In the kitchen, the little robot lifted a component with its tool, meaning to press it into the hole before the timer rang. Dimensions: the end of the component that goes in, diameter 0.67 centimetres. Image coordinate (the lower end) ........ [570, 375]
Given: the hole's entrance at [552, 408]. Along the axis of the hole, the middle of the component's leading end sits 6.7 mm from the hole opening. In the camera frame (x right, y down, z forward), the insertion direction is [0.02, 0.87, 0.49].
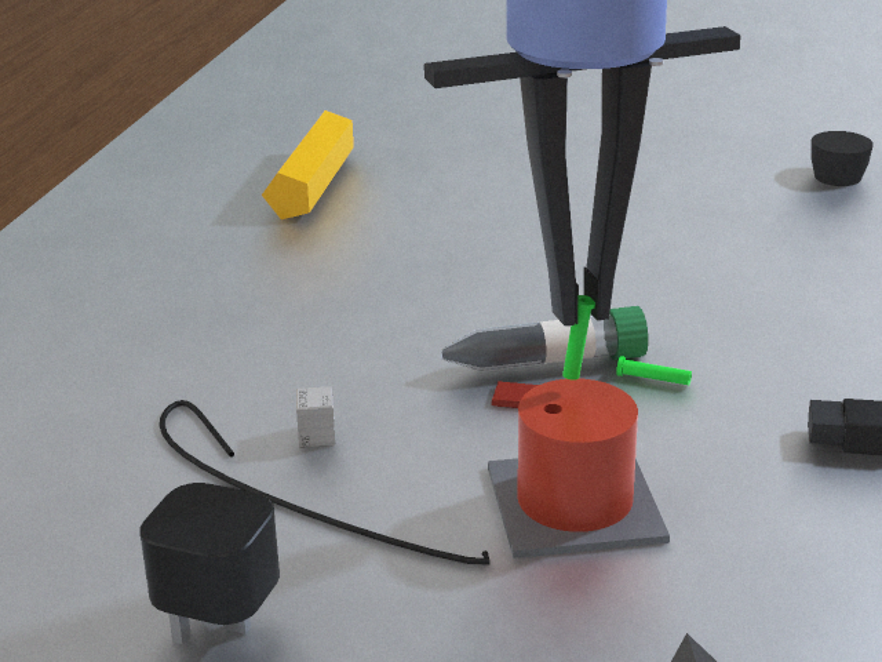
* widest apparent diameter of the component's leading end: 17 px
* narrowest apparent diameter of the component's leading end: 8 px
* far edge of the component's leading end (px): [570, 372]
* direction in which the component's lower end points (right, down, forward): [-0.12, 0.89, 0.44]
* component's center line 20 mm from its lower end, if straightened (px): [572, 331]
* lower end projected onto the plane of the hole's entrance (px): [570, 390]
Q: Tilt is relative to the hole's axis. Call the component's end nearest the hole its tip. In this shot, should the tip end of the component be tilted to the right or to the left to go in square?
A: It should be tilted to the right.
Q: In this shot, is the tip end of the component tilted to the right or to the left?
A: It's tilted to the left.
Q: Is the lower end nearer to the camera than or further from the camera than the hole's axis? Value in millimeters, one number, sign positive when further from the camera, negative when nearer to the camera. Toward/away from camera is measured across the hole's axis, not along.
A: 14.1
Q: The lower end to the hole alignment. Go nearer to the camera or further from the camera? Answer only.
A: nearer
